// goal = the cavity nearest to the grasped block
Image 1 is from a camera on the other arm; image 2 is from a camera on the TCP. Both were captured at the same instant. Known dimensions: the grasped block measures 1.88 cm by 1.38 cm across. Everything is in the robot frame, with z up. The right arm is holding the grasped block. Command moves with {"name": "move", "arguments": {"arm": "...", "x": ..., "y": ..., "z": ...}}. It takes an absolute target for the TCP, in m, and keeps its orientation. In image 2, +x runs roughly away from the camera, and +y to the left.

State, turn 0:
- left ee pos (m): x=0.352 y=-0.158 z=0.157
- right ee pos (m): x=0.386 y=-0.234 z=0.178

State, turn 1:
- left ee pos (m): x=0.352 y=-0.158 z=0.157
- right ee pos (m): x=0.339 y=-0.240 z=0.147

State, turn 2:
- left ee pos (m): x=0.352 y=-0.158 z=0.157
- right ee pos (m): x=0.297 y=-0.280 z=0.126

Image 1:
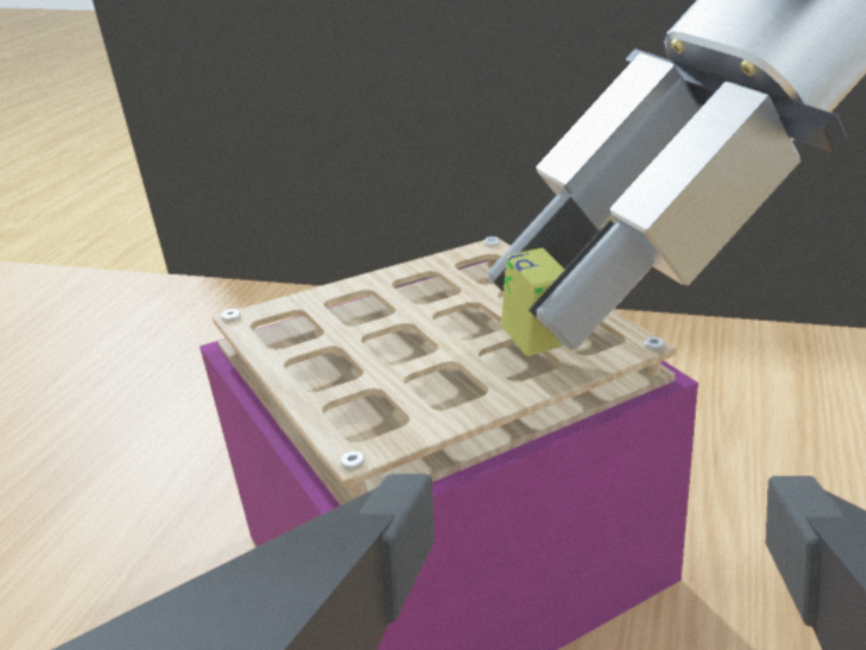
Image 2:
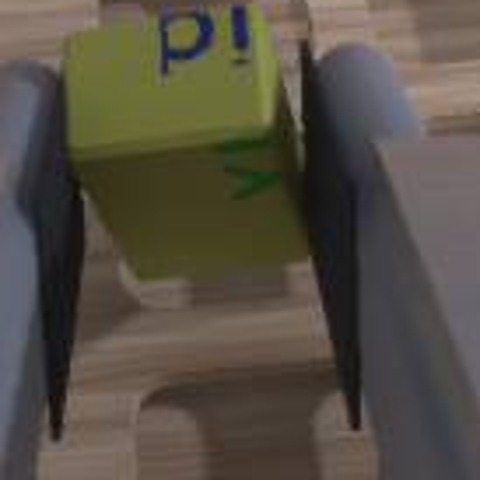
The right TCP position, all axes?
x=0.297 y=-0.280 z=0.126
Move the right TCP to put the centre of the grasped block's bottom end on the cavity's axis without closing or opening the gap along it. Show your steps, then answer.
Now at x=0.297 y=-0.280 z=0.126
Move by x=0.004 y=-0.001 z=0.000
x: 0.297 + 0.004 = 0.301
y: -0.280 - 0.001 = -0.281
z: 0.126 + 0.000 = 0.126
So: {"name": "move", "arguments": {"arm": "right", "x": 0.301, "y": -0.281, "z": 0.126}}
